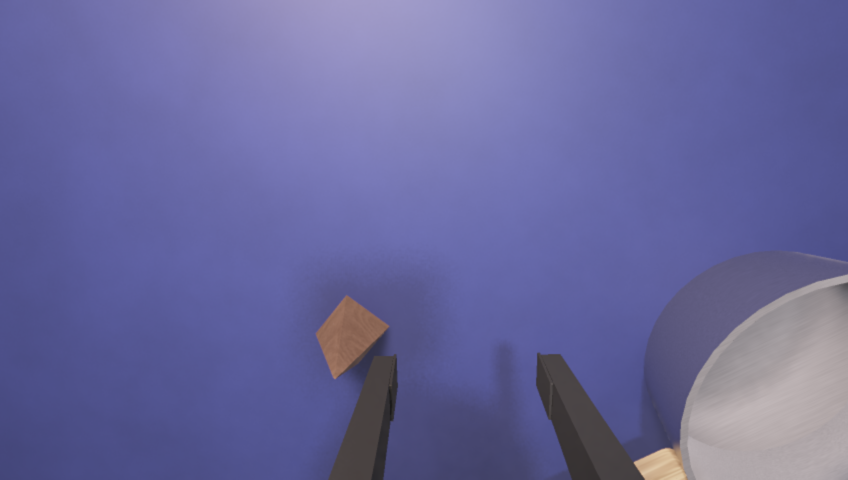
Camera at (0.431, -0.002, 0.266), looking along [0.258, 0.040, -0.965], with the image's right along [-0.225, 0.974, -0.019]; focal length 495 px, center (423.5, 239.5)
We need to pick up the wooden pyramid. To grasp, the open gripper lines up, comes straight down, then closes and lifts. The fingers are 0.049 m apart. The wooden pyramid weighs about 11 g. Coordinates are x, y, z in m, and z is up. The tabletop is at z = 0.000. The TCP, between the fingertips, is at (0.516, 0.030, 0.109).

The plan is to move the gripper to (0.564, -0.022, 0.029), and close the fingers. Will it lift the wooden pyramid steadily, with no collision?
Yes.
